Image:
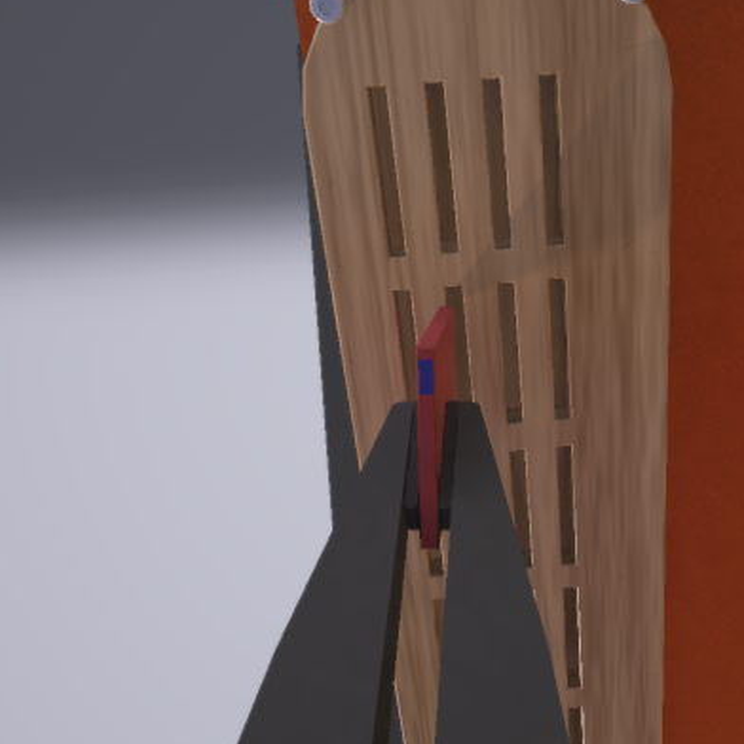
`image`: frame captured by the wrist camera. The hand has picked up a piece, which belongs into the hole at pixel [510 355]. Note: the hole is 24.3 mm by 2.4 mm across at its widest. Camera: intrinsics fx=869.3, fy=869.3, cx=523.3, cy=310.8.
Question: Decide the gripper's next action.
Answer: Tilt the piece's back end 2.7° to the right and 15.9° further from the camera, pivoting on its leading end. Turn it 3.7° anticlockwise, as seen from its back end. Shift the piece 9.6 mm to the right and 2.8 mm nearer to the camera. Then guide it straight in.

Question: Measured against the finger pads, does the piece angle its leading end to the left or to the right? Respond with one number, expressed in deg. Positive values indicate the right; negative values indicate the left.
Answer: -0.6
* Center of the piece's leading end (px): x=448, y=385
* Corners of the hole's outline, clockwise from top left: x=497, y=283, x=513, y=282, x=522, y=423, x=507, y=424
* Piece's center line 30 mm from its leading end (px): x=428, y=445
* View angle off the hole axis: 27.5°
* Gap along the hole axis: 3.4 mm
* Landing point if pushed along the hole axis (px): x=448, y=374
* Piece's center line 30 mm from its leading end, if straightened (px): x=444, y=508
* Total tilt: 16.2°
